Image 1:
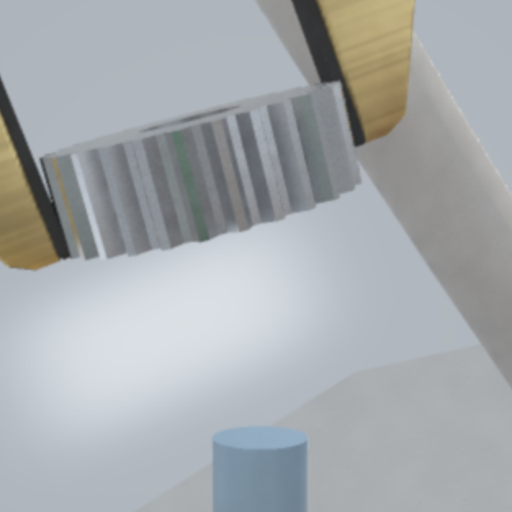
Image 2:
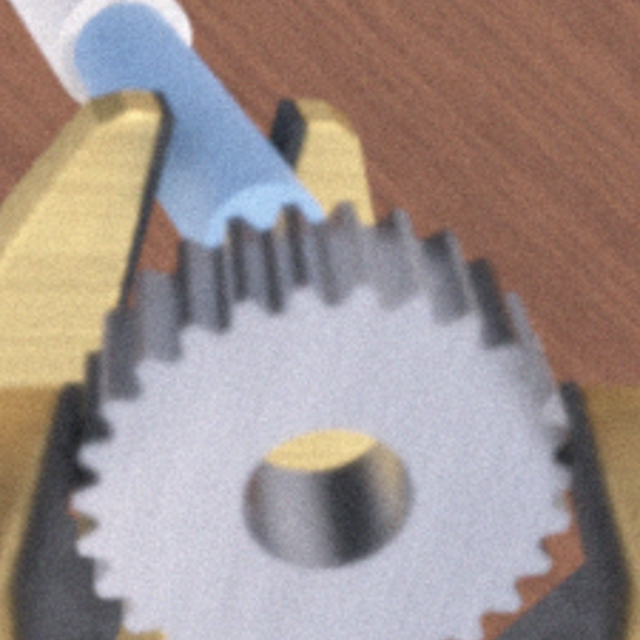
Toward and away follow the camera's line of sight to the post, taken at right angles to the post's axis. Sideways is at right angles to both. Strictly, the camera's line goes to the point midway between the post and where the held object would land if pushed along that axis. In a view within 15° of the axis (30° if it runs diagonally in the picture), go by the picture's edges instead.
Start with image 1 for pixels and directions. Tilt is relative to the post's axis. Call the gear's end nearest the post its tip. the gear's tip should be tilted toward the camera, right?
yes
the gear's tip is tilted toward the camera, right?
no
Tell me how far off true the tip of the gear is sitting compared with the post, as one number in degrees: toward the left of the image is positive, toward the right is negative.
-14°
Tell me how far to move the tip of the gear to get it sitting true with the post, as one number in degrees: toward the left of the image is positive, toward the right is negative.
14°
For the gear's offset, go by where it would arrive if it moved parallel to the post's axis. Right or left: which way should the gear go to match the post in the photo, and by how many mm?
Right, 6 mm
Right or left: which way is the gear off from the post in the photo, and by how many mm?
Left, 6 mm
